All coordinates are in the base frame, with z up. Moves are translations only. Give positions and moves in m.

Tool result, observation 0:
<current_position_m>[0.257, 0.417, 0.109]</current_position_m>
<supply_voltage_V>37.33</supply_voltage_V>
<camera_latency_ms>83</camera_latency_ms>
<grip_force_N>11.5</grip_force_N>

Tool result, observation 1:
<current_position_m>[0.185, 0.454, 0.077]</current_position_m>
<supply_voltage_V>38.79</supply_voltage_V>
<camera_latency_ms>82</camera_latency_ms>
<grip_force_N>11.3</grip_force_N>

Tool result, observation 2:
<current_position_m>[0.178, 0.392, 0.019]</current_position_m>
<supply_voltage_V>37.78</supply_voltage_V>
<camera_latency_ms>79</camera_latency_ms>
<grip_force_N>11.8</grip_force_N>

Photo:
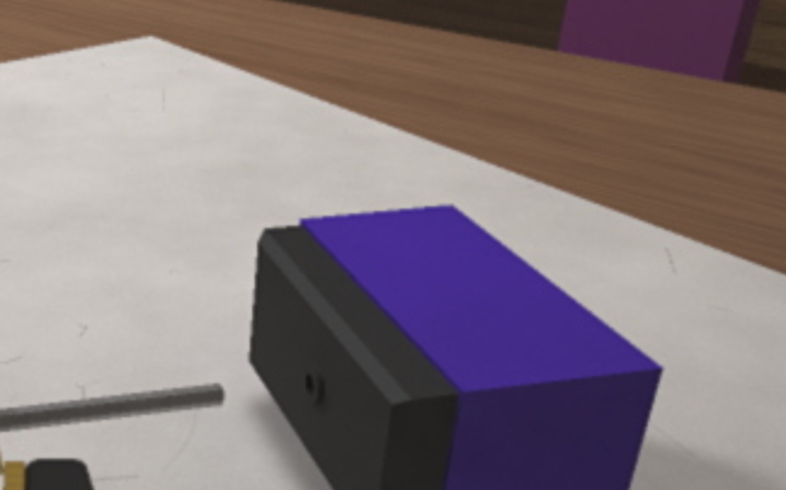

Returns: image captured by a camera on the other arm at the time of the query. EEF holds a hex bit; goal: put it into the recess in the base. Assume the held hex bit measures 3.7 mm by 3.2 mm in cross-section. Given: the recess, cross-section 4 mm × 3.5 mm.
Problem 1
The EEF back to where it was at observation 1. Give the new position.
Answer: [0.185, 0.454, 0.077]
